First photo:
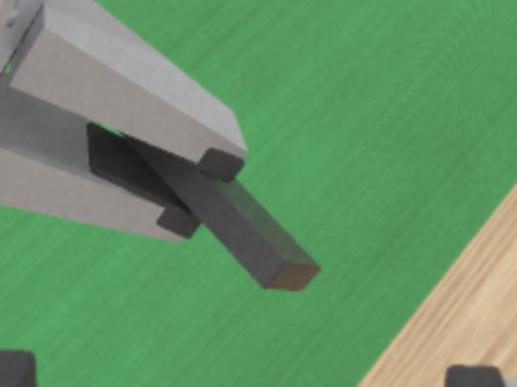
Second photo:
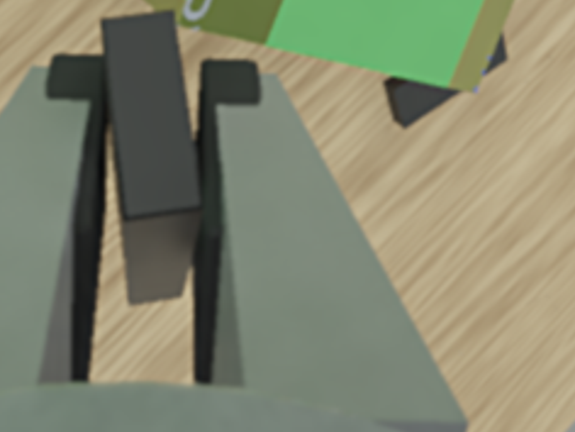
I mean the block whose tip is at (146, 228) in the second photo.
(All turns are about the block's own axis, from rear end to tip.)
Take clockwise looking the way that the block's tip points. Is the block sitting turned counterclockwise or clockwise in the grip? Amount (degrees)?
counterclockwise, 9.9 deg

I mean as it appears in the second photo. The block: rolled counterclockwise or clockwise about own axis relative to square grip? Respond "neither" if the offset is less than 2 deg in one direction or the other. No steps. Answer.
counterclockwise

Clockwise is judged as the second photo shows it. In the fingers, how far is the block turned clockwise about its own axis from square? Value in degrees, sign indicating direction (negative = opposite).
-9.9

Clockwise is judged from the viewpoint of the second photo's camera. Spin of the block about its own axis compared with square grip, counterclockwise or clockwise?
counterclockwise
